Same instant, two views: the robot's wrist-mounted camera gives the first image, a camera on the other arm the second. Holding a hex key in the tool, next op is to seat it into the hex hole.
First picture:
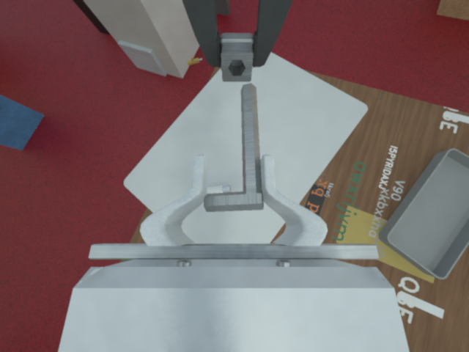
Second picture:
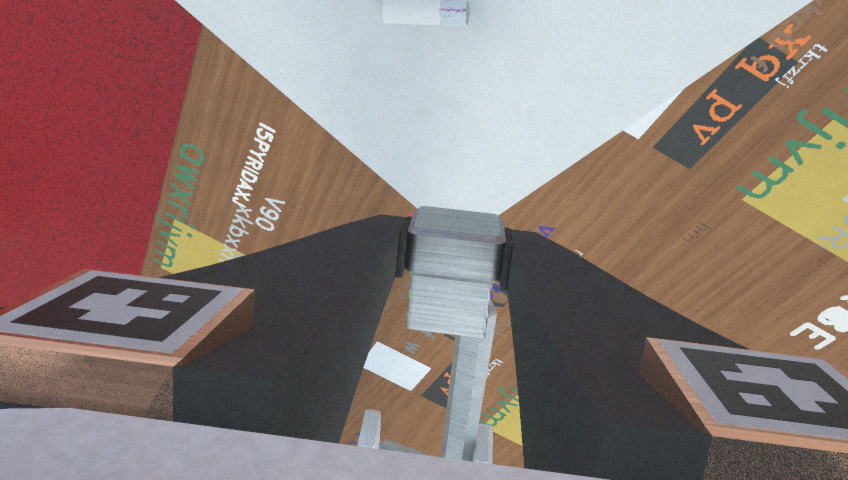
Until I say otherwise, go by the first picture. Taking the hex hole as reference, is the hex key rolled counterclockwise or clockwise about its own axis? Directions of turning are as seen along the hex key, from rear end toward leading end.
Counterclockwise
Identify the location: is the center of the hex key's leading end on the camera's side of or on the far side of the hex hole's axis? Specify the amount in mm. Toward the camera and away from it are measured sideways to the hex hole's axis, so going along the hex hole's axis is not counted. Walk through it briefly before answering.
The first picture: leading end at (248, 88), hex hole at (236, 68)
The second picture: leading end at (478, 306), hex hole at (447, 317)
Let g be the gap along the axis, d the offset away from the first picture's camera, and s the offset to the right in the first picture
s ≈ 6.3 mm
In the first picture it looks 11.4 mm out along the axis: 0.43 g + 0.9 d - 0.05 s = 11.4
In the second picture it looks -3.8 mm out along the axis: 0.9 g - 0.42 d + 0.04 s = -3.8
Solving: g = 1.3 mm, d = 12.4 mm
Answer: 12.4 mm to the far side
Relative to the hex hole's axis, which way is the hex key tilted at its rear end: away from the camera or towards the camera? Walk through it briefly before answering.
If it were straight, the hex key would be seen about 31° from end-on
It's seen about 47° from end-on
Its rear end leans 47 - 31 = 16° away from the camera, so its leading end points towards the camera
Answer: Away
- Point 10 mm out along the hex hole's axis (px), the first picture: (237, 76)
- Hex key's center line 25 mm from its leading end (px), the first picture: (249, 121)
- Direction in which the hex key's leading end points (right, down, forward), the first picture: [-0.01, -0.95, 0.32]
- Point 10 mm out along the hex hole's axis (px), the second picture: (442, 355)
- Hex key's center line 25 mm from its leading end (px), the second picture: (468, 376)
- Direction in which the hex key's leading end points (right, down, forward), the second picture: [0.06, -0.82, -0.57]
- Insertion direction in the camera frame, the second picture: [0.09, -0.94, -0.32]
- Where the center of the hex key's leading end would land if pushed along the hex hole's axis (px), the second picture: (478, 301)
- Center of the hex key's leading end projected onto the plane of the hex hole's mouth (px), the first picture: (248, 87)
